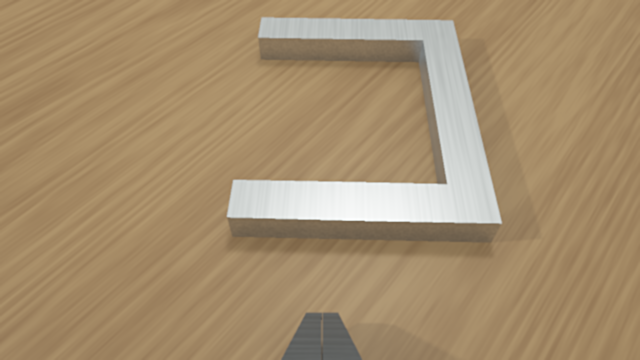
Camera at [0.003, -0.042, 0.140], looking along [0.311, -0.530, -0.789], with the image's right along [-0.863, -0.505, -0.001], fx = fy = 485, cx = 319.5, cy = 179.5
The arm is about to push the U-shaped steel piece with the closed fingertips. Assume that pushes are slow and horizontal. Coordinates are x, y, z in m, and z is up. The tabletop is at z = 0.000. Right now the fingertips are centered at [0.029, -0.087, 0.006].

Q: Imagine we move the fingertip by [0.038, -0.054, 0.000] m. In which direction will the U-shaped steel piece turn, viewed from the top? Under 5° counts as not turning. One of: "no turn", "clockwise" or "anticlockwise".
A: clockwise
